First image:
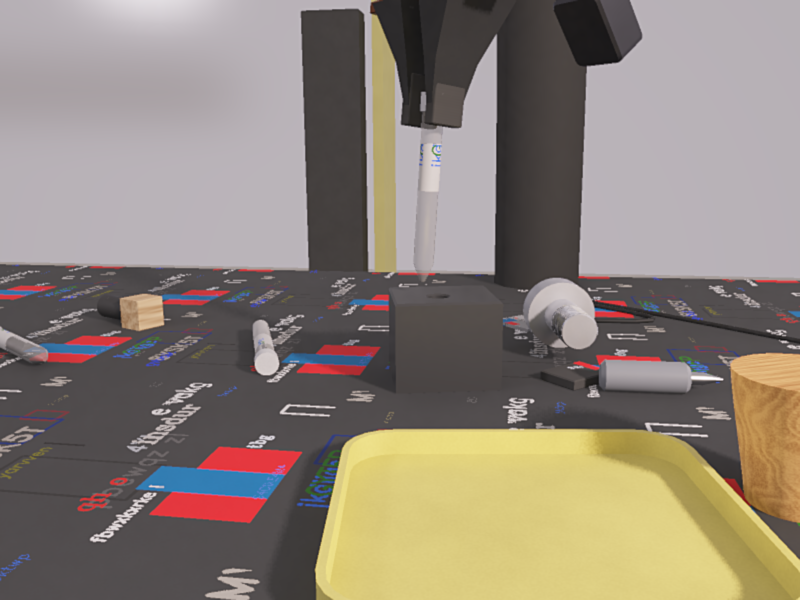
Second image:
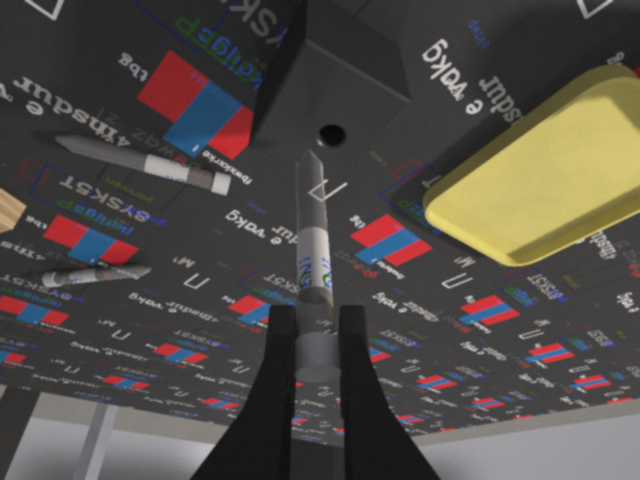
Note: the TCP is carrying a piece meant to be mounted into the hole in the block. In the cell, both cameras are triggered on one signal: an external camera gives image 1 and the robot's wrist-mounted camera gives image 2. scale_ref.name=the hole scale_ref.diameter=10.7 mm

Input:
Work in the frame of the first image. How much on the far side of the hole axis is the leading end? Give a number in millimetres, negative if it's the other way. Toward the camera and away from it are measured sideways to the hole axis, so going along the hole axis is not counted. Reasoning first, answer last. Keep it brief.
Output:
The first image: leading end at x=422, y=281, hole at x=437, y=296
The second image: leading end at x=308, y=152, hole at x=331, y=136
Let g be the gap along the axis, d the offset away from the first image's camera, and s the offset to the right in the first image
s ≈ -7.5 mm
In the first image it looks 7.2 mm out along the axis: 0.98 g + 0.19 d = 7.2
In the second image it looks -9.2 mm across the axis (right is positive): -0.77 d + 0.64 s = -9.2
Solving: g = 6.2 mm, d = 5.7 mm
=> 5.7

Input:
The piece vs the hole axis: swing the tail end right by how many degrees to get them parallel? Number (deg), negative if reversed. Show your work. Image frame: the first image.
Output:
Leading end at x=422, y=281
50 mm back along its center line: x=428, y=178
If it were straight, that would be at x=422, y=178
The difference has a component of 6.6 px right
At about 2.1 px/mm, that's 6.6 / 2.1 = 3.1 mm
Its tail end leans asin(3.1 / 50) = 4° that way, so its leading end points left
=> -4

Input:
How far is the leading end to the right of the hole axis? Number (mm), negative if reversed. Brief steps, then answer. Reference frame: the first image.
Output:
Leading end at x=422, y=281, hole at x=437, y=296
Gap along the axis ≈ 6.2 mm
Pushed straight in, it lands at x=422, y=293
Its miss has a component of 15.5 px left
Scale that way ≈ 2.05 px/mm
Offset = 15.5 / 2.05 = 7.6 mm
=> -7.6

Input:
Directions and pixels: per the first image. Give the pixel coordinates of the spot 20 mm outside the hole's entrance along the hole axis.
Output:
x=437, y=255

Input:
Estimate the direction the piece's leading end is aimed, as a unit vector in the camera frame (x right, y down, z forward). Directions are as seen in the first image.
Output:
[-0.06, 0.97, 0.22]

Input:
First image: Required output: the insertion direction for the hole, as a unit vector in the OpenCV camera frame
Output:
[0.01, 0.98, 0.20]

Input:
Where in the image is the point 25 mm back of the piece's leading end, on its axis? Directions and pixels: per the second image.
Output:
x=310, y=196

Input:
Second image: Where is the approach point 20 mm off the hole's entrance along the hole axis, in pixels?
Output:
x=332, y=171

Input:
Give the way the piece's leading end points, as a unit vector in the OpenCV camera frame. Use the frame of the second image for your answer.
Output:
[-0.05, -0.78, 0.63]

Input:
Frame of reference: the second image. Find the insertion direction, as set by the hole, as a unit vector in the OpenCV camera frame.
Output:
[0.00, -0.80, 0.60]

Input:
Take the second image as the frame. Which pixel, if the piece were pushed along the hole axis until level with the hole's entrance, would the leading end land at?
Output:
x=309, y=141

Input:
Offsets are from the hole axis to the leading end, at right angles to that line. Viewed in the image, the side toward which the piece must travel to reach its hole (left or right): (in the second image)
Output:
Right
